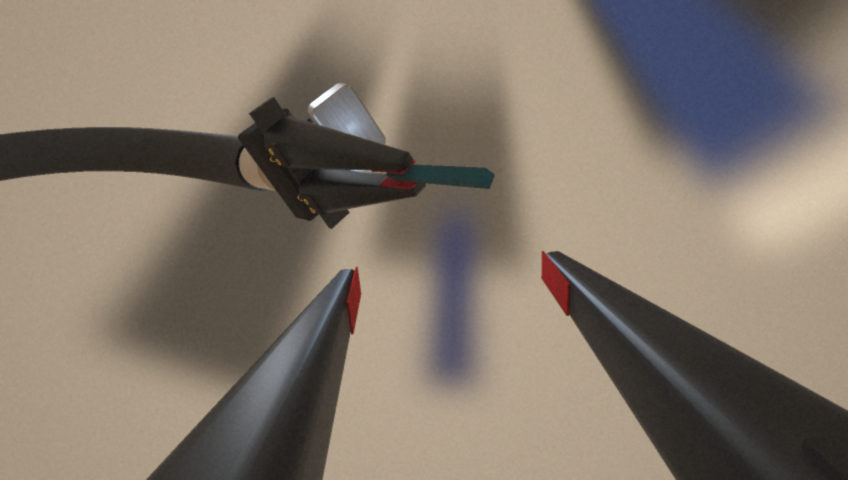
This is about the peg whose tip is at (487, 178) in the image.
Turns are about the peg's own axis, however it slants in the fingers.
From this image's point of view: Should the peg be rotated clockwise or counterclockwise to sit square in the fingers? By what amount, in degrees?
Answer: 29° clockwise
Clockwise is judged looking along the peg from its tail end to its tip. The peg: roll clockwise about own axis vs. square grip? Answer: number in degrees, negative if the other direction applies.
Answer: +29
